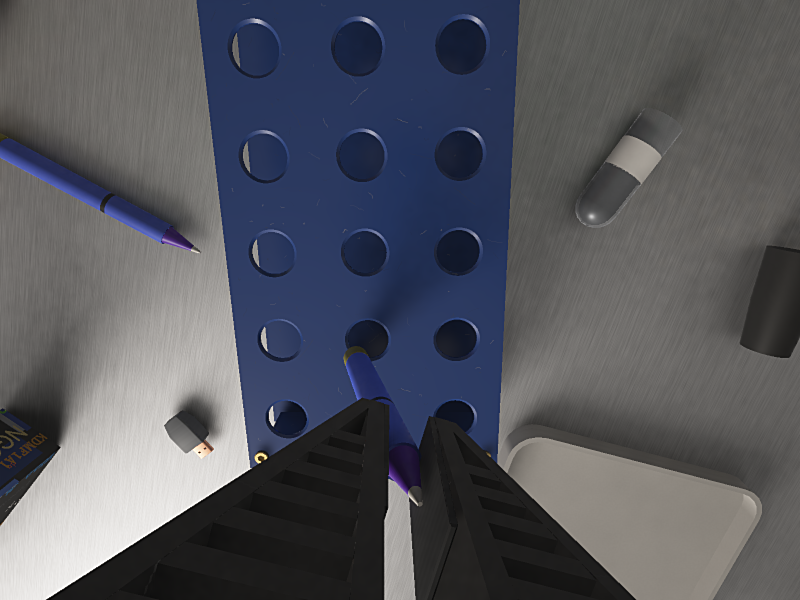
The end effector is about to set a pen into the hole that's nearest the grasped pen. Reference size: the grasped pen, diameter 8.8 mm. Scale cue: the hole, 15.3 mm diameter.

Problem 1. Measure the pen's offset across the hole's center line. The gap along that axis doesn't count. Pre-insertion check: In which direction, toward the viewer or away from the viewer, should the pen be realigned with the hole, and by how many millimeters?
Toward the viewer, 6.2 mm

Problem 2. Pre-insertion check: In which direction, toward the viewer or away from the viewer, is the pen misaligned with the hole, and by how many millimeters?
Away from the viewer, 6.2 mm

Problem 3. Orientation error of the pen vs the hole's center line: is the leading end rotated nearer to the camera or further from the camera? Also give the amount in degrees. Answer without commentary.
10° further

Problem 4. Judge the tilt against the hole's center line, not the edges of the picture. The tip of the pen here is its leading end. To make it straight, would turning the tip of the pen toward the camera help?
Yes

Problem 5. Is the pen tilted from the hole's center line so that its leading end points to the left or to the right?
left

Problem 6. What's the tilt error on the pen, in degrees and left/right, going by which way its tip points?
11° left
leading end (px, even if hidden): (355, 357)
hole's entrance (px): (368, 340)
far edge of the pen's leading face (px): (353, 365)
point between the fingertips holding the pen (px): (398, 443)
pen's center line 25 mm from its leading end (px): (364, 378)
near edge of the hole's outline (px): (372, 321)
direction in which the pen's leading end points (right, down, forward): [-0.21, -0.16, 0.96]
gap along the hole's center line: 3.6 mm
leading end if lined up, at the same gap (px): (367, 343)
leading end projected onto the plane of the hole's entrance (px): (356, 353)
